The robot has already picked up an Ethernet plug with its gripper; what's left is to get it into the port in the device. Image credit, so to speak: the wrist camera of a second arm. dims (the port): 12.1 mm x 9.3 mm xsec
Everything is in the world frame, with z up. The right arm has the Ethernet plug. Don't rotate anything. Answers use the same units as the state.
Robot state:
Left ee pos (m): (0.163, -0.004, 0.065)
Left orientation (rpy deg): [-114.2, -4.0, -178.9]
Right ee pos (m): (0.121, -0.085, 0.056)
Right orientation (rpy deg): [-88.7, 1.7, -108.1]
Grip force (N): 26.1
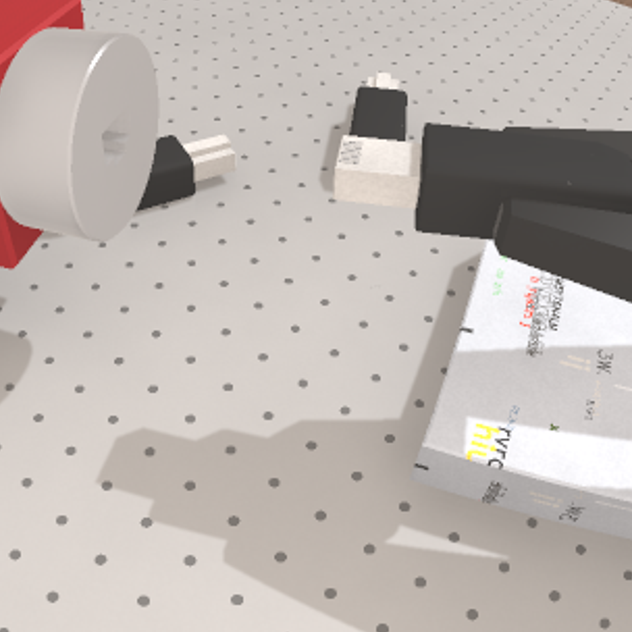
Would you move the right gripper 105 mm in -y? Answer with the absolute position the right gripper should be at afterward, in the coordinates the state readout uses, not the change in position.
(0.121, -0.190, 0.056)
